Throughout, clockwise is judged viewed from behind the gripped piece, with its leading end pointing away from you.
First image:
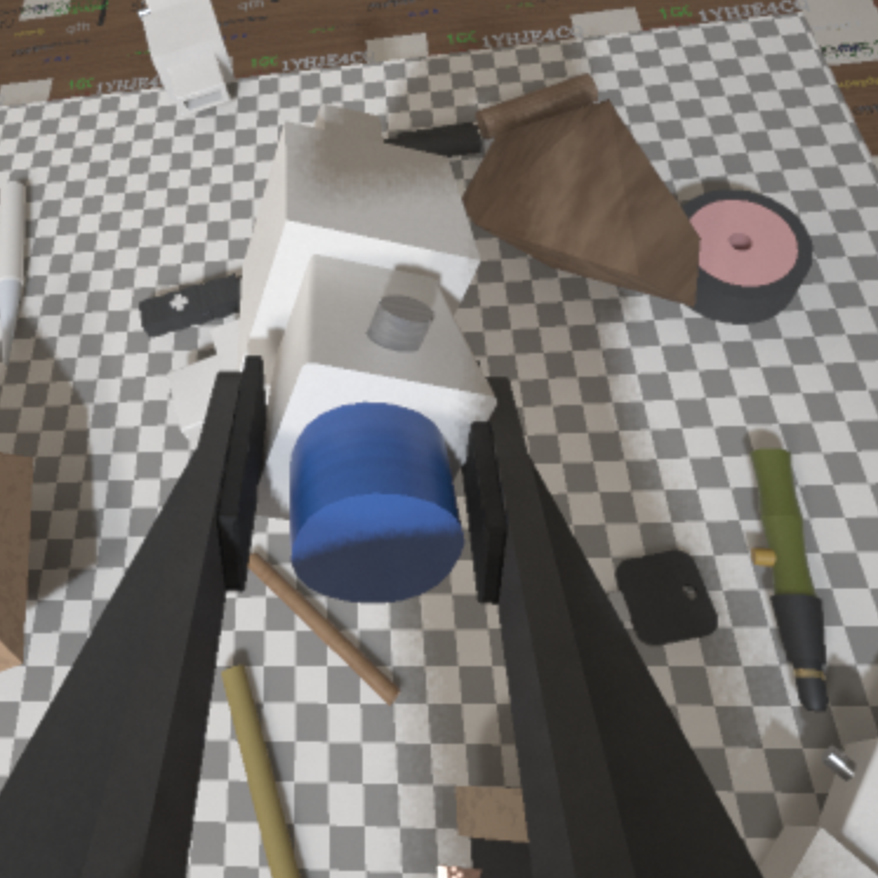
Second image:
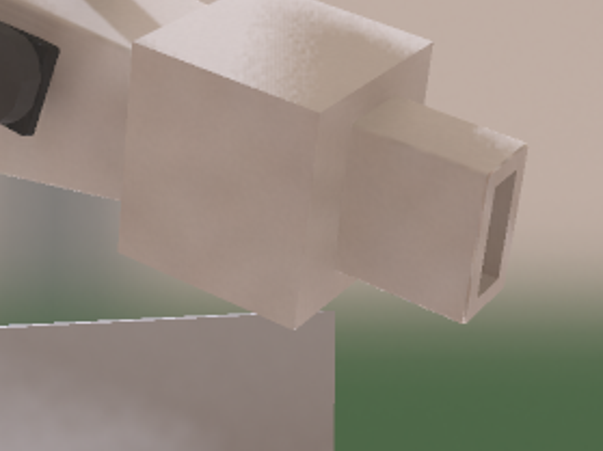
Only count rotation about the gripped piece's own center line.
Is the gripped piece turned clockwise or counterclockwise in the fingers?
clockwise
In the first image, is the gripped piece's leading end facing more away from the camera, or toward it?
away
